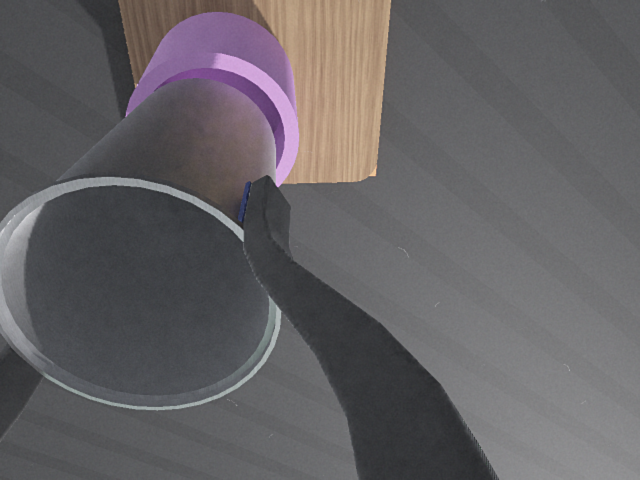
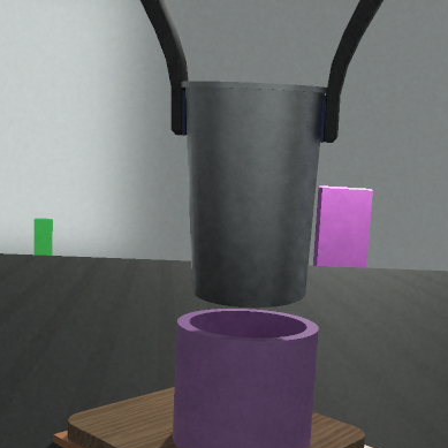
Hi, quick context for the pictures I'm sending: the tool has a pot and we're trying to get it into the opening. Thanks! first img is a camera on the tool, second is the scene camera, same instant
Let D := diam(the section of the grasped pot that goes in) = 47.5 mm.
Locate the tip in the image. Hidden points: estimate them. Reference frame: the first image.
[203, 150]
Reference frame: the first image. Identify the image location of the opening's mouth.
[213, 138]
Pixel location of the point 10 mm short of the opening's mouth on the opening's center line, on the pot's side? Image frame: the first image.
[211, 151]
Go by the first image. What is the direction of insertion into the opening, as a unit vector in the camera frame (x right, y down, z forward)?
[-0.07, -0.59, 0.80]
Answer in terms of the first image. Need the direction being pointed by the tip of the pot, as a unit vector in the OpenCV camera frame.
[-0.02, -0.52, 0.86]
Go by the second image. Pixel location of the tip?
[249, 290]
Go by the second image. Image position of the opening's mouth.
[248, 323]
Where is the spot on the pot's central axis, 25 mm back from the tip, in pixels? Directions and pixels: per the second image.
[250, 232]
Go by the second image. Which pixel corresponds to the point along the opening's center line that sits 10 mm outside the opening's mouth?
[249, 300]
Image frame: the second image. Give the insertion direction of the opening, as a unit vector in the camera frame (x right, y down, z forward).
[-0.06, 0.99, 0.14]
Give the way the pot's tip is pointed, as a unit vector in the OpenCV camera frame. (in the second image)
[-0.04, 0.97, 0.24]
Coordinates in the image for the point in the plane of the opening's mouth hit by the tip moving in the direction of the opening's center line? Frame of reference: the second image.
[247, 324]
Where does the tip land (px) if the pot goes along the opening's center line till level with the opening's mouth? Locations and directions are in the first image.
[208, 131]
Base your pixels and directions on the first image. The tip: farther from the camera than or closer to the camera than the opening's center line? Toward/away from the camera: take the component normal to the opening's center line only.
Closer
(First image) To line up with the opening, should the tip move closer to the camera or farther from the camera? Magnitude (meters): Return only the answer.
0.0020 m farther
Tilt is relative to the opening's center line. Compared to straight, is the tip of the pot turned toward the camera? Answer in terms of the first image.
No
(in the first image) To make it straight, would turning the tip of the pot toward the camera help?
Yes
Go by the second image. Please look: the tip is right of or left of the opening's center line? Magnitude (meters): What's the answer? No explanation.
0.0005 m left
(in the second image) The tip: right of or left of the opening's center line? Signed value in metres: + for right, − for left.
-0.0005
